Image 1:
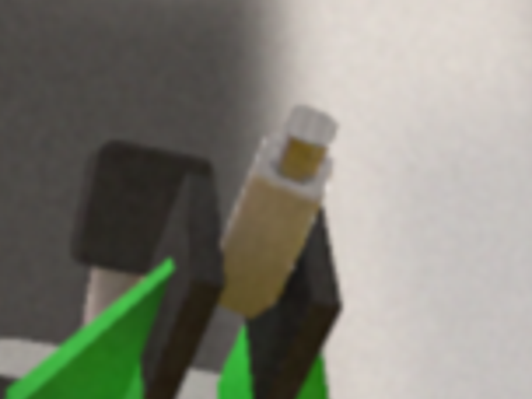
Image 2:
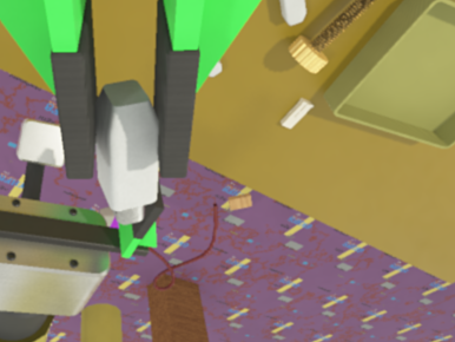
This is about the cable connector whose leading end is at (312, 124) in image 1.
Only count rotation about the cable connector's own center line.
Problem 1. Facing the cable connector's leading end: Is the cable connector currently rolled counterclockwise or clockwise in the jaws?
Clockwise
